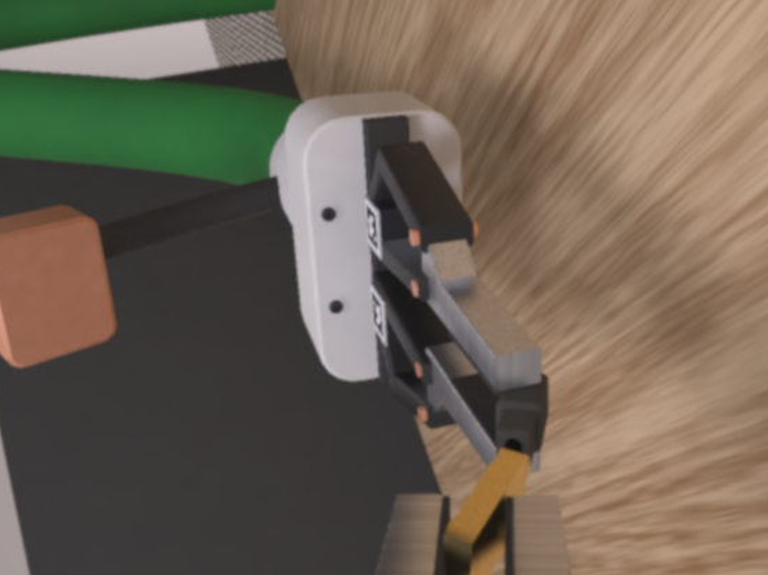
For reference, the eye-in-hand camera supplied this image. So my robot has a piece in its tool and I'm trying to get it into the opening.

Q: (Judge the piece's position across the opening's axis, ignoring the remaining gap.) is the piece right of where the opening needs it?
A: yes
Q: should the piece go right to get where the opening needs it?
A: no
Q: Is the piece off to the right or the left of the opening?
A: It's off to the right.
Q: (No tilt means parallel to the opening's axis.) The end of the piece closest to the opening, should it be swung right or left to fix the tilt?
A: It should be swung left.
